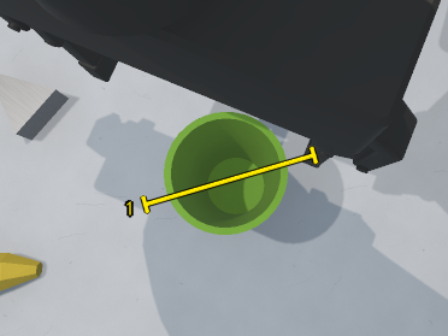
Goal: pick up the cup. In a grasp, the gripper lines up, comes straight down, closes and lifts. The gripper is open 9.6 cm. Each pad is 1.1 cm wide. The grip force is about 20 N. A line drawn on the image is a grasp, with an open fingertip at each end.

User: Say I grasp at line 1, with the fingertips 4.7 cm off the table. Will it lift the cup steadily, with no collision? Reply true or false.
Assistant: true
